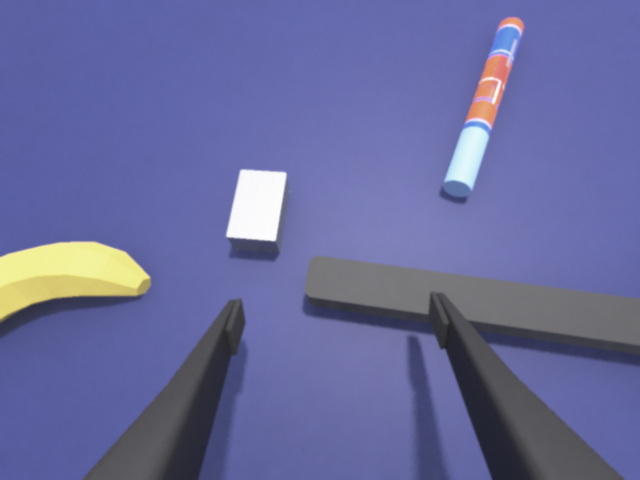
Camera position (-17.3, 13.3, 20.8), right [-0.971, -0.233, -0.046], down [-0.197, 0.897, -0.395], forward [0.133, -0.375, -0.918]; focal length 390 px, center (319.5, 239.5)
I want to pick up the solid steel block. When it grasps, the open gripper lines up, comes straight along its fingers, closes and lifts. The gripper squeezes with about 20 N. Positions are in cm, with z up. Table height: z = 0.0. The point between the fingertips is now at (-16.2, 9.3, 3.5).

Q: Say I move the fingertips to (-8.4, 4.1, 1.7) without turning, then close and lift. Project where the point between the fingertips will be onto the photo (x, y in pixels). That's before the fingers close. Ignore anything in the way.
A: (221, 195)

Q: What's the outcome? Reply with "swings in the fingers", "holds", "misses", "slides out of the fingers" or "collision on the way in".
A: holds

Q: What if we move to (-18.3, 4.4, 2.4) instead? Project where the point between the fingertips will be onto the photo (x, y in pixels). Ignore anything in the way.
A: (396, 230)

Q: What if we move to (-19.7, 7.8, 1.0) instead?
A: (409, 305)
